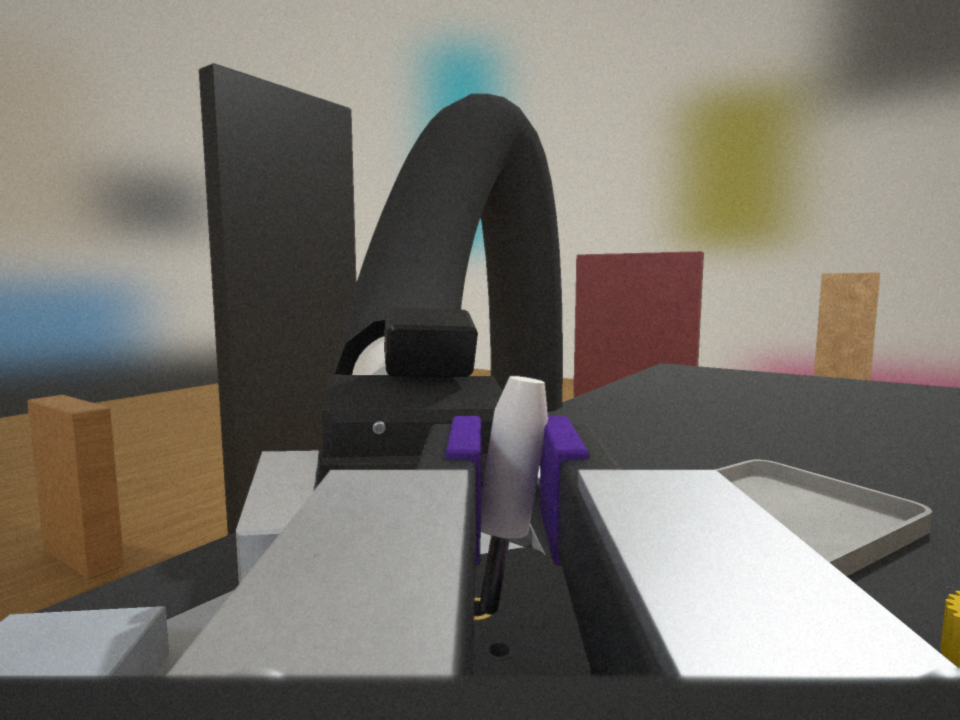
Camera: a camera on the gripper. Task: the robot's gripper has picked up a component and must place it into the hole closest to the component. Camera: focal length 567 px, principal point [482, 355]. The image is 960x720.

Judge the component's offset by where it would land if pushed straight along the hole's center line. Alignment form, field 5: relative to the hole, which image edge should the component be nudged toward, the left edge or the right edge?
Right edge

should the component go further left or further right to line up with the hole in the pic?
further right

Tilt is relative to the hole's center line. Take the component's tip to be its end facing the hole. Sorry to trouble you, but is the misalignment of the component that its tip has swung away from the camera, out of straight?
No

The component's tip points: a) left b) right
a

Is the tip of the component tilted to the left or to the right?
The tip is tilted to the left.

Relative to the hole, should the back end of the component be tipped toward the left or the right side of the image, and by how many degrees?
Toward the left side, 9 degrees
